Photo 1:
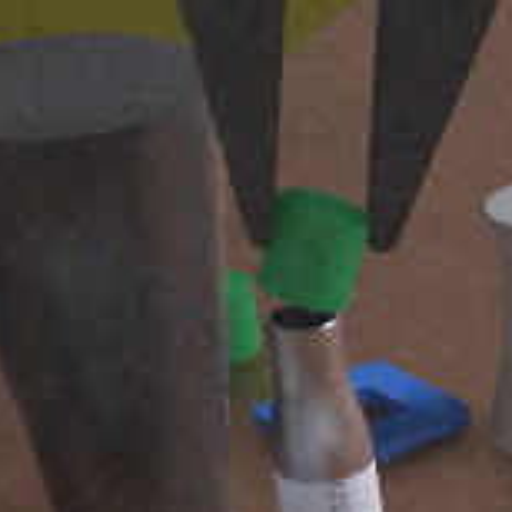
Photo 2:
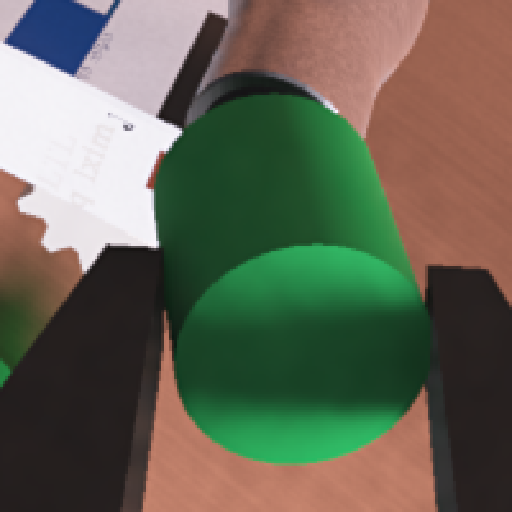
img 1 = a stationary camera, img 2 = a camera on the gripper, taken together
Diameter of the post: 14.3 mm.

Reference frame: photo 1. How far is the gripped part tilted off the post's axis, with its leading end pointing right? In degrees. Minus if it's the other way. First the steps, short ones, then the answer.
Leading end at (302, 292)
10 mm back along its center line: (315, 243)
If it were straight, that would be at (294, 242)
The difference has a component of 20.2 px right
At about 5.43 px/mm, that's 20.2 / 5.43 = 3.7 mm
Its back end leans asin(3.7 / 10) = 22° that way, so its leading end points left
Final answer: -22
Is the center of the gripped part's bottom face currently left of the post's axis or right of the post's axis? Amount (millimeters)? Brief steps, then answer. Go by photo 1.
Leading end at (302, 292), post at (301, 315)
Gap along the axis ≈ 4.9 mm
Pushed straight on, it lands at (305, 315)
Its miss has a component of 4.4 px right
Scale that way ≈ 5.35 px/mm
Offset = 4.4 / 5.35 = 0.8 mm
Final answer: Right, 0.8 mm
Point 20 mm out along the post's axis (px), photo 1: (286, 217)
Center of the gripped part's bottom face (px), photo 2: (264, 190)
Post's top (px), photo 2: (267, 150)
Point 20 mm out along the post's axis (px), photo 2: (203, 323)
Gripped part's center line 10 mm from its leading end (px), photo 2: (285, 280)
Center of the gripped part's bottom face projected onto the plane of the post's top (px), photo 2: (277, 153)
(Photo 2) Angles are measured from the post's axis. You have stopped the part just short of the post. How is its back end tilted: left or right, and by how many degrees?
Right, 21°
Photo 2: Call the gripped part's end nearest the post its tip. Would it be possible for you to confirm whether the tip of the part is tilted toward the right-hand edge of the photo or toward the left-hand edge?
It is tilted toward the left-hand edge.
